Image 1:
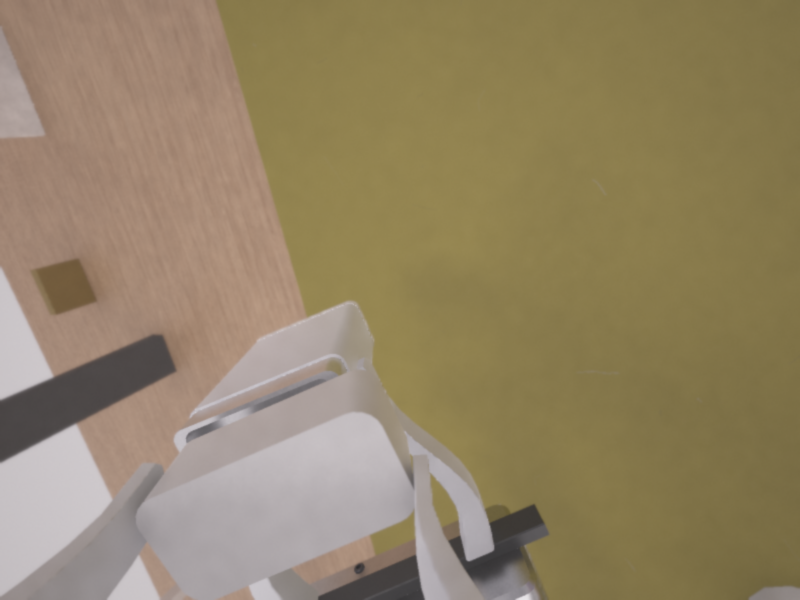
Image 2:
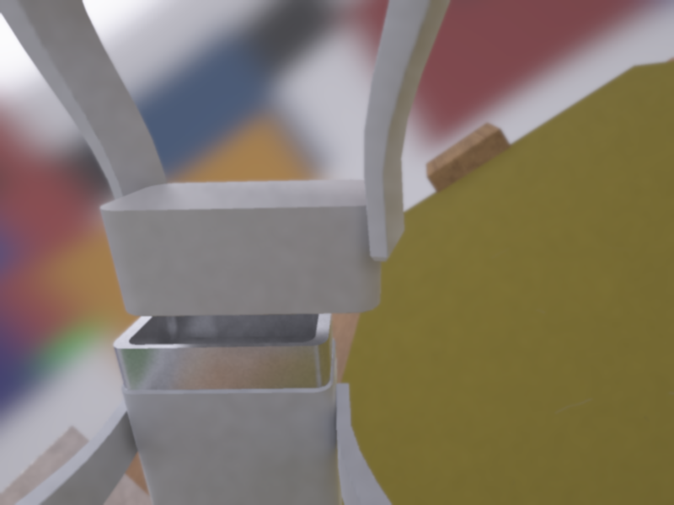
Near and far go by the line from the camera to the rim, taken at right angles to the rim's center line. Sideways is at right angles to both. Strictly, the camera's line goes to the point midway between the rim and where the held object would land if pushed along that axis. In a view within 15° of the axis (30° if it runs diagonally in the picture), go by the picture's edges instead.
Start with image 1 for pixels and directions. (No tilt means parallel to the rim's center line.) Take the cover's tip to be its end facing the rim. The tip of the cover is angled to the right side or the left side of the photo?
It is angled to the left side.
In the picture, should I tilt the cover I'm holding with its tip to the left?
No
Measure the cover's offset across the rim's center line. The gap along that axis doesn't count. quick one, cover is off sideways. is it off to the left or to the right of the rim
to the right
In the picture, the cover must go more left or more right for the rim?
More left
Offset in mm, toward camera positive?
5.8 mm
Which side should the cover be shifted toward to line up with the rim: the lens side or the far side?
the far side
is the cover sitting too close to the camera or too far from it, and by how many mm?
too close to the camera, 5.8 mm
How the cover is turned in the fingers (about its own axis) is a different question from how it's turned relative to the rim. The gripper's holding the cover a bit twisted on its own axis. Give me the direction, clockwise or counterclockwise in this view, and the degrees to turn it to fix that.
Clockwise, 22°
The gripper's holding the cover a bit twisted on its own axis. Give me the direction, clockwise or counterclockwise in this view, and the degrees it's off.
Counterclockwise, 22°
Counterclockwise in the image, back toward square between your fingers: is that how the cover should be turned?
No
